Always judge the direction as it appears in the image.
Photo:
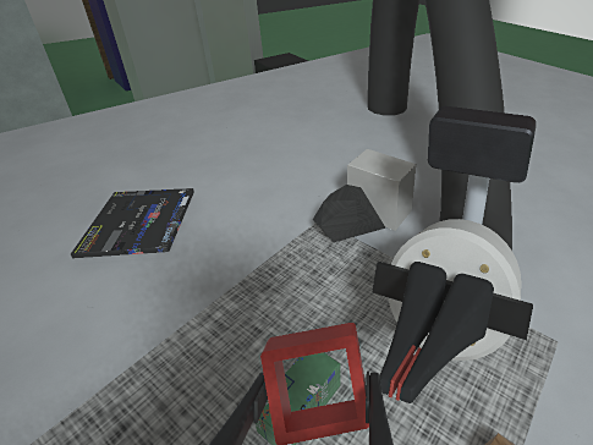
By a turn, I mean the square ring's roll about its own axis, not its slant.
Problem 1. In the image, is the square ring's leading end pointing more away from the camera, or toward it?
away
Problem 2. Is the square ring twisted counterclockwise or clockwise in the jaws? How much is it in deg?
counterclockwise, 10°
